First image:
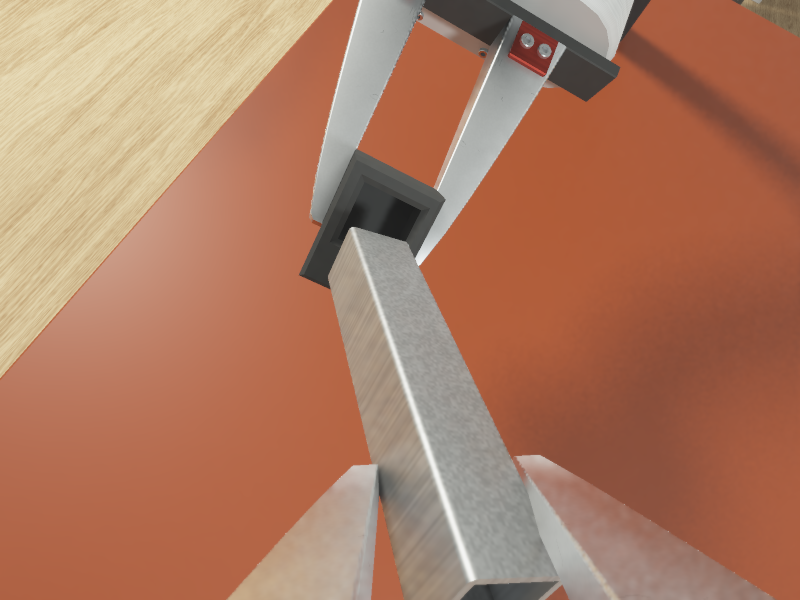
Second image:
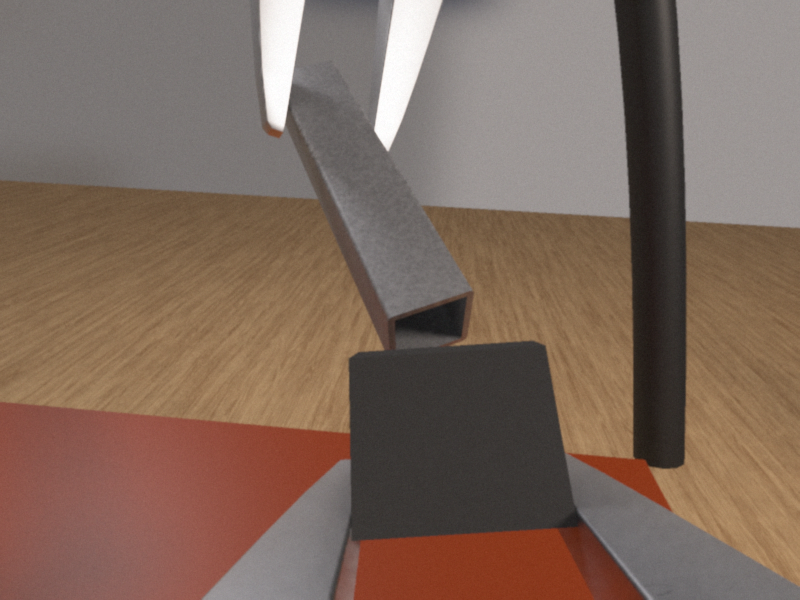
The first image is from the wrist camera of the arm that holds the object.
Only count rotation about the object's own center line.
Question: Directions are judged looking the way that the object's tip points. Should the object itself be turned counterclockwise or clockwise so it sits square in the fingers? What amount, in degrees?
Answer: 29° counterclockwise
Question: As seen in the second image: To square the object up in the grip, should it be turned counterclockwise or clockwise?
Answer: Clockwise
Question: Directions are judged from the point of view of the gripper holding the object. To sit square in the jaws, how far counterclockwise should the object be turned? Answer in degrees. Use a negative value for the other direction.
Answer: 29
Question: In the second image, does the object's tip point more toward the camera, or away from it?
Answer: Toward
